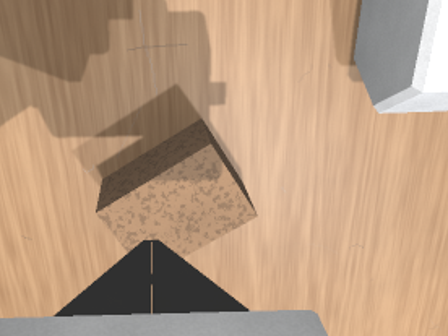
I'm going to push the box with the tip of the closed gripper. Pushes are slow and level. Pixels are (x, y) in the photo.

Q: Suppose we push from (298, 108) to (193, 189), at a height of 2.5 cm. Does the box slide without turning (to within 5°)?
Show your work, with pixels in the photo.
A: In the photo, it goes mostly left.
The center of mass is at (175, 196). Projected to the push's height, it's at (175, 203).
The push's line passes through the center of mass.
Pushing left, through the center of mass, slides it with almost no turn.
Answer: Yes
